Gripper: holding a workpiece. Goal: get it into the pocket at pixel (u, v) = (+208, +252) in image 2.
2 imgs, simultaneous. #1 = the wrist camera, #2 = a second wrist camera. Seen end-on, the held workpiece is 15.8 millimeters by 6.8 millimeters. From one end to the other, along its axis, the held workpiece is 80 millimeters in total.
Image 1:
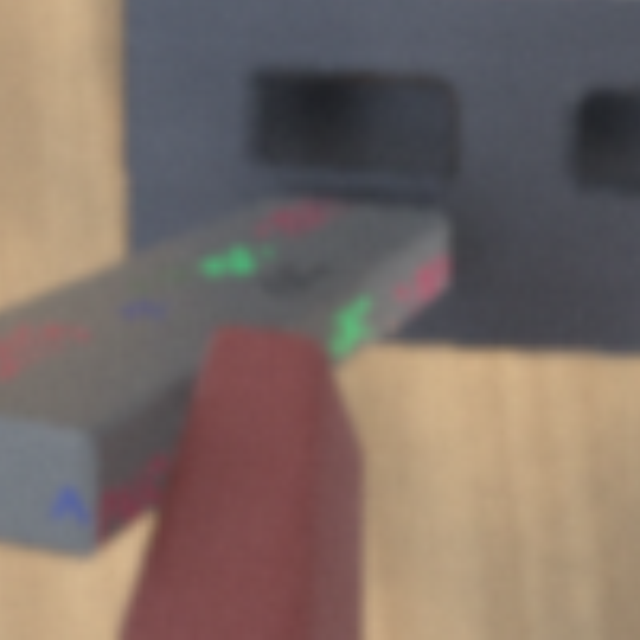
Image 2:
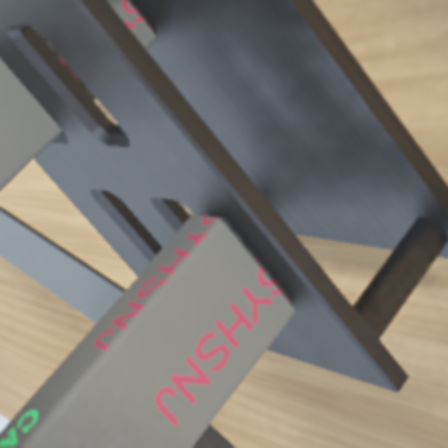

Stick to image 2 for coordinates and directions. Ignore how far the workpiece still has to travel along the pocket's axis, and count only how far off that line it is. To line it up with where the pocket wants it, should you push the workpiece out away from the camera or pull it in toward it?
Push out
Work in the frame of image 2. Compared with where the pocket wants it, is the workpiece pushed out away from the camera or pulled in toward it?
Pulled in
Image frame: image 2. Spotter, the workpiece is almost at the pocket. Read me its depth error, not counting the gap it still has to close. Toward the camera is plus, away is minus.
+9 mm
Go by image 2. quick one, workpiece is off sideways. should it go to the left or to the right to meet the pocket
to the left
